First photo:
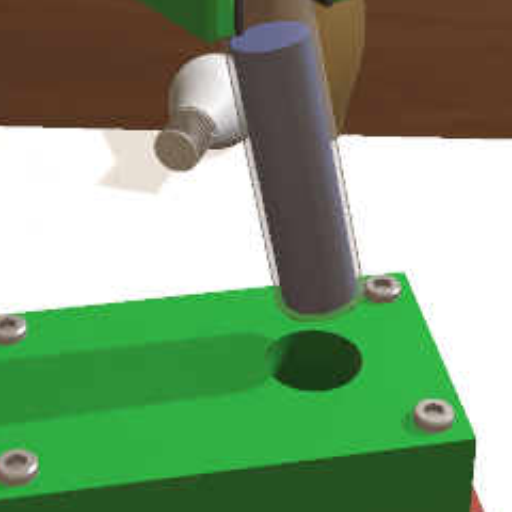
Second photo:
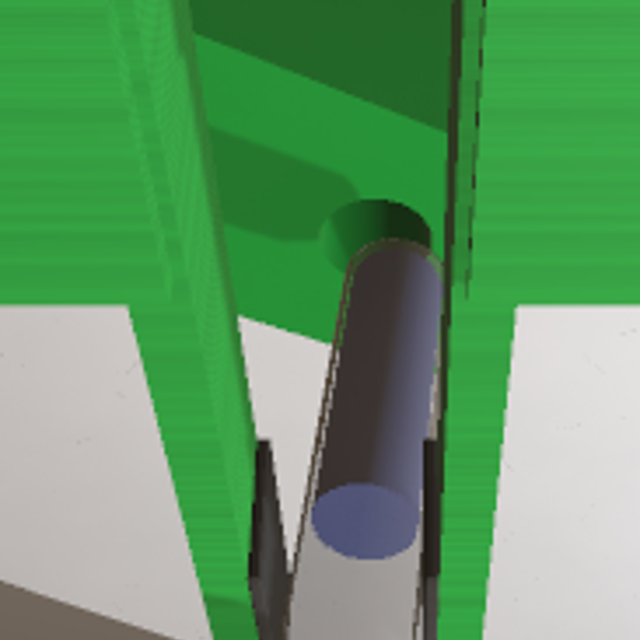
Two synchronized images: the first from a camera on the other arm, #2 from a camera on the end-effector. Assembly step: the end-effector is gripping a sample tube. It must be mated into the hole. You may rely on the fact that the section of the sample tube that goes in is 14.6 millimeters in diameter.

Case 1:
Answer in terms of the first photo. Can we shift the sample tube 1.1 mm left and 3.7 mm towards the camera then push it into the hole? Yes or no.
No. Swing the sample tube's rear end 11° right and 7° towards the camera, pivoting on its tip. Then make that move, and guide it straight in.
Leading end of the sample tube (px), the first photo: (321, 301)
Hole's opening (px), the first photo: (313, 360)
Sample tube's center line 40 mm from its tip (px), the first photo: (278, 78)
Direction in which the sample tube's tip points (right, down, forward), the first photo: [0.17, 0.90, 0.40]
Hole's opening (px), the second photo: (375, 241)
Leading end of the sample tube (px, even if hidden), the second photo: (397, 280)
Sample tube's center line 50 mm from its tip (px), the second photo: (362, 542)
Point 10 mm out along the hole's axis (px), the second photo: (375, 295)
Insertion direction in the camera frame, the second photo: [0.00, -0.88, 0.48]
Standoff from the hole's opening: 9.3 mm
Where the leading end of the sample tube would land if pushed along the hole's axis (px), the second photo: (398, 230)
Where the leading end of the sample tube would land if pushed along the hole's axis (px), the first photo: (320, 346)
